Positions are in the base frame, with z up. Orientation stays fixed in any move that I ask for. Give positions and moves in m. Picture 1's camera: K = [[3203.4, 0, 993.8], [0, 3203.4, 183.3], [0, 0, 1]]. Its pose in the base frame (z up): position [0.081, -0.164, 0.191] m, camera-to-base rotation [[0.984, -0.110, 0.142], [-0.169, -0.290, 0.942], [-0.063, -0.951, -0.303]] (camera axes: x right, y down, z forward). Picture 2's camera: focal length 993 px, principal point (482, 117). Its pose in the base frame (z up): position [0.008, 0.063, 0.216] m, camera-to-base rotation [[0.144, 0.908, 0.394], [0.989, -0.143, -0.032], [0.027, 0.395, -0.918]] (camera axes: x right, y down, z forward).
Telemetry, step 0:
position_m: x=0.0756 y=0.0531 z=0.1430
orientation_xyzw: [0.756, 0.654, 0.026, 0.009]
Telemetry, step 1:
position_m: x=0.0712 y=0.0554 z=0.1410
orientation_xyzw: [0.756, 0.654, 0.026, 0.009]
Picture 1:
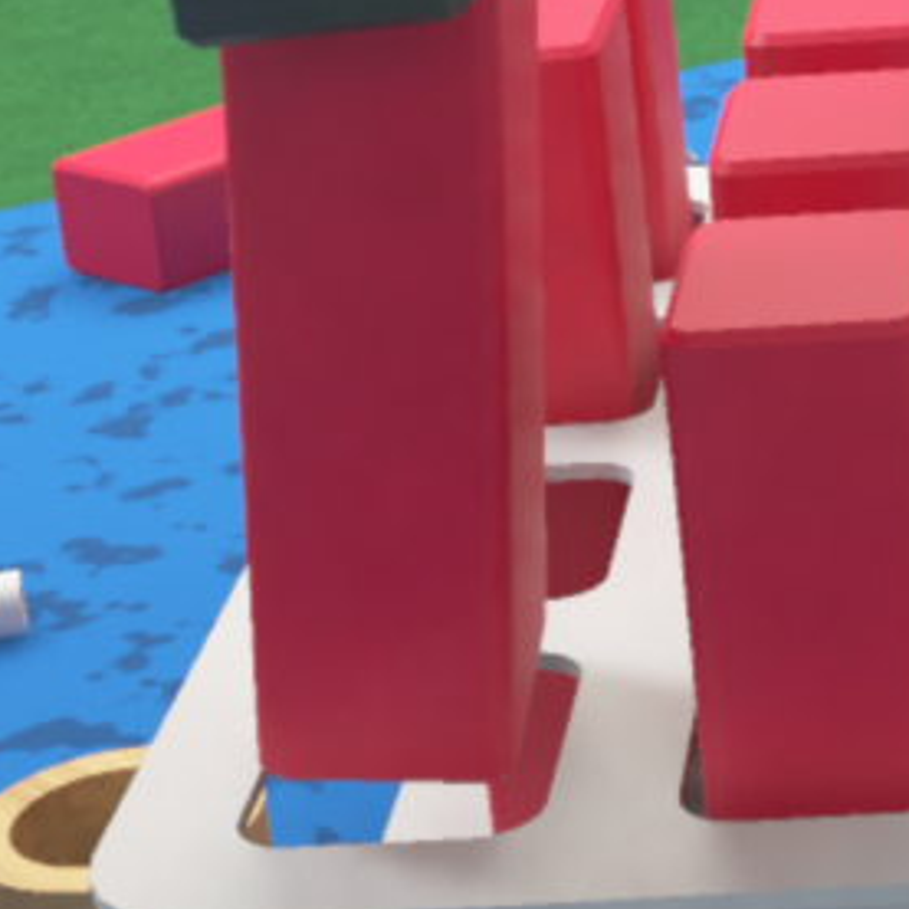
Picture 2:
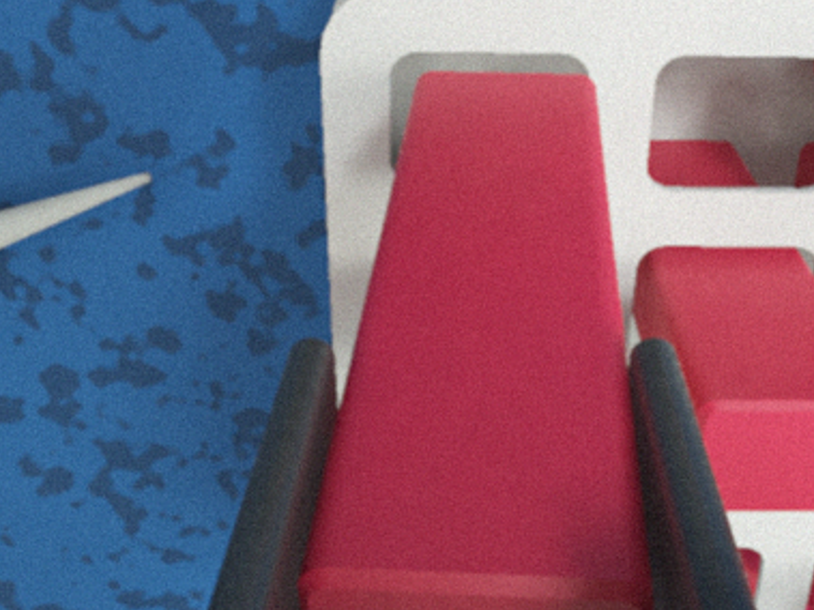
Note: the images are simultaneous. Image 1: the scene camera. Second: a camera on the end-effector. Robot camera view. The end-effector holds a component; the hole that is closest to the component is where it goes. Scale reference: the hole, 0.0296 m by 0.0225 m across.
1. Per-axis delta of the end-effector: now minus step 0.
x=-0.0044 y=0.0023 z=-0.0020

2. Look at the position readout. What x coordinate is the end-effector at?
0.0712

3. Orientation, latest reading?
[0.756, 0.654, 0.026, 0.009]

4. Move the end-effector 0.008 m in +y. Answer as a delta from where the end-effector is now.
x=0.0000 y=0.0080 z=0.0000
